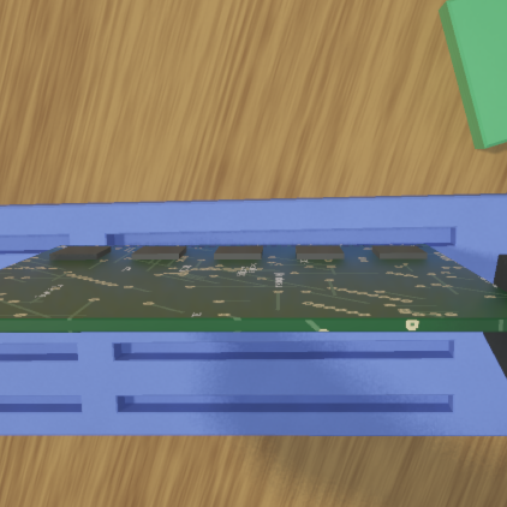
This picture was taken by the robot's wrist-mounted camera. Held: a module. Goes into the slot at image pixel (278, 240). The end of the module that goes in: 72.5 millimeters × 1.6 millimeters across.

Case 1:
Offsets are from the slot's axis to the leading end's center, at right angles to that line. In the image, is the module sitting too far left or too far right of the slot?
Left

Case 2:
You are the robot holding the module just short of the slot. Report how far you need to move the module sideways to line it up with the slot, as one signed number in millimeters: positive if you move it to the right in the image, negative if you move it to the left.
+6.4 mm

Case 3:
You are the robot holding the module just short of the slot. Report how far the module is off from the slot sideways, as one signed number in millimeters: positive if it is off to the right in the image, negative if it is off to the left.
-6.4 mm

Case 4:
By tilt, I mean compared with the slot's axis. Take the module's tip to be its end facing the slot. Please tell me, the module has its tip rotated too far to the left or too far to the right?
Too far to the left.

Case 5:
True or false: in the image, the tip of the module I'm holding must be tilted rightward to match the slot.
True
